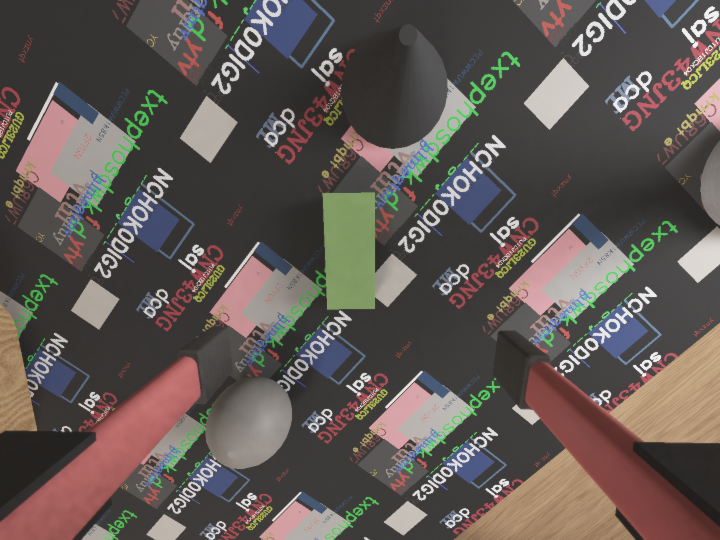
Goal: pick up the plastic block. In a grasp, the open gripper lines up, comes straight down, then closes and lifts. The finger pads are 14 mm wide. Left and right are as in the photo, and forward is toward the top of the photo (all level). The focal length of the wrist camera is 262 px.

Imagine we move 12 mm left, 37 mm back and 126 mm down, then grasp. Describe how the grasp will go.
The fingers miss it, and close on air.

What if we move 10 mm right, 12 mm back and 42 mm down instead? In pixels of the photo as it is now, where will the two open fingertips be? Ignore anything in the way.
[293, 328] and [470, 330]

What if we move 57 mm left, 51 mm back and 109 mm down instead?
[234, 338] and [347, 339]

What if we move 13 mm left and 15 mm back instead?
[199, 388] and [452, 392]

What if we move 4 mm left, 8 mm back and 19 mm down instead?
[245, 344] and [460, 347]

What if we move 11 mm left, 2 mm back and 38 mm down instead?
[247, 313] and [432, 316]

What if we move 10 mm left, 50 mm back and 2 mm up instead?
[215, 473] and [455, 478]

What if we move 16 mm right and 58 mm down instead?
[310, 297] and [471, 298]

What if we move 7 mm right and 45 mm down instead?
[288, 304] and [465, 307]
